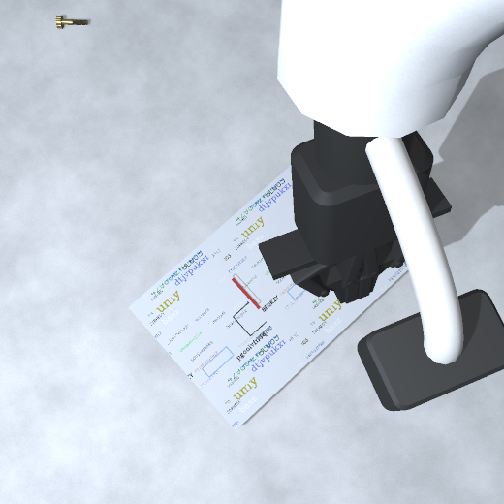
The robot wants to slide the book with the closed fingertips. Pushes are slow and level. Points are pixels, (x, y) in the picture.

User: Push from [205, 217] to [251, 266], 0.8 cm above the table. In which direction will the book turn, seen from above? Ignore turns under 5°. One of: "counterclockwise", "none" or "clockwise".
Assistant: none
